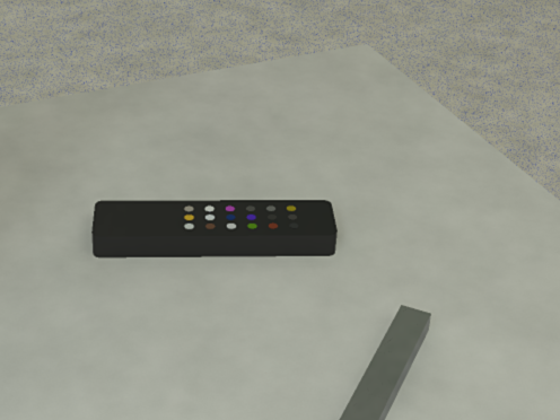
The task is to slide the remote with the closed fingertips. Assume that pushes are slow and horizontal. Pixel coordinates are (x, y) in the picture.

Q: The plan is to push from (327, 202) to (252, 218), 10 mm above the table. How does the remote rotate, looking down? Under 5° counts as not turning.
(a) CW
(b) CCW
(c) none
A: a
